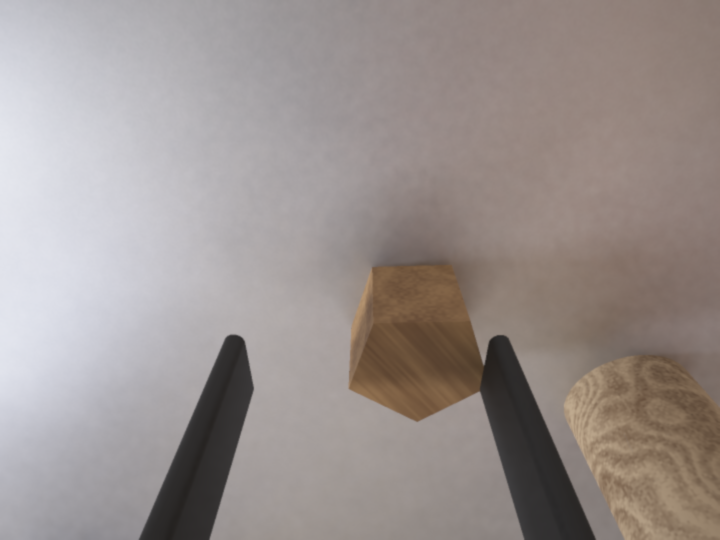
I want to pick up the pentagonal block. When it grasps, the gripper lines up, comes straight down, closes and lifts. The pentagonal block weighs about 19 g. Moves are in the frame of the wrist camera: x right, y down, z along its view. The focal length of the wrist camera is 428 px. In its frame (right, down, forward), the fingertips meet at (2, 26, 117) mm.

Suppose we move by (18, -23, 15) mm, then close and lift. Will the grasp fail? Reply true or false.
false

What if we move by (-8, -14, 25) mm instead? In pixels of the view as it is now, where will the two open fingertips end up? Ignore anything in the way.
(243, 308) and (436, 308)

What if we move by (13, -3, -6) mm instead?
(294, 358) and (542, 358)

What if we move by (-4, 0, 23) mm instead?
(255, 350) and (451, 350)

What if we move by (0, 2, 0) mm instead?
(249, 372) and (483, 373)

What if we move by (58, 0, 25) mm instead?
(442, 348) and (636, 349)
